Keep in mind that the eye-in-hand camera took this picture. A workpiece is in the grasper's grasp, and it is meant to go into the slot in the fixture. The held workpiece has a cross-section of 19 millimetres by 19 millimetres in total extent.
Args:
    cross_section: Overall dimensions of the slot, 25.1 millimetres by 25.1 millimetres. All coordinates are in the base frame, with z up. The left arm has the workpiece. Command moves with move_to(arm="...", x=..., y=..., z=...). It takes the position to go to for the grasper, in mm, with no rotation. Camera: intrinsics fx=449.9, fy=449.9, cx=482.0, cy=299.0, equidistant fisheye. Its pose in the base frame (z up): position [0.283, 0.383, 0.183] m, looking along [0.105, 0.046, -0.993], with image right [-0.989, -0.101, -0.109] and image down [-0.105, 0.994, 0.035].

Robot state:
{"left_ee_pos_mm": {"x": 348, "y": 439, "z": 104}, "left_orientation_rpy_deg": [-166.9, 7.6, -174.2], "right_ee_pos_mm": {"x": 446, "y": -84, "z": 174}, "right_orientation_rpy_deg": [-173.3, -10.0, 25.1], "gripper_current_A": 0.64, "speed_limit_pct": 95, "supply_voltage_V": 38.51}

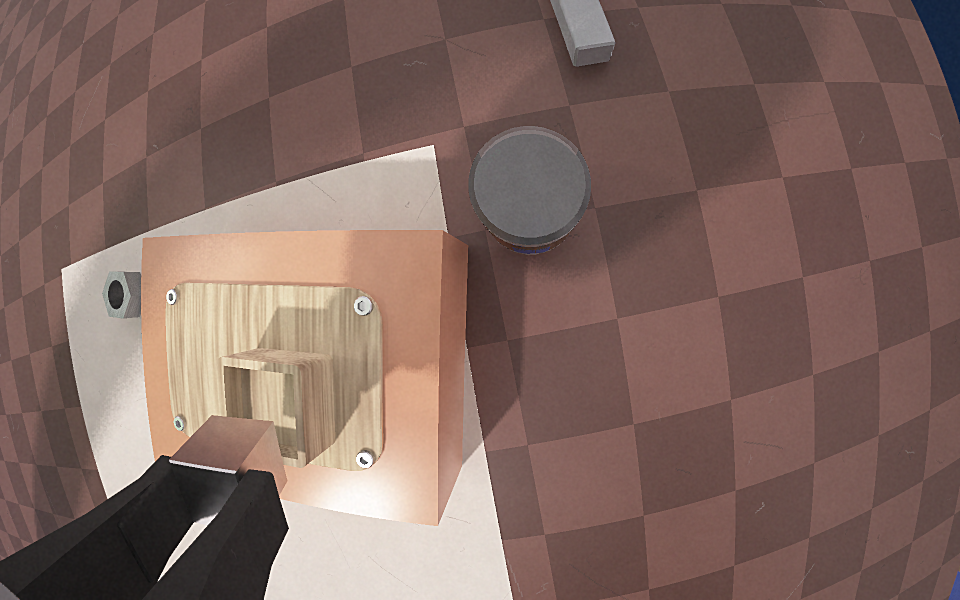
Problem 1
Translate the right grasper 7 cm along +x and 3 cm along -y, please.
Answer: move_to(arm="right", x=516, y=-114, z=174)
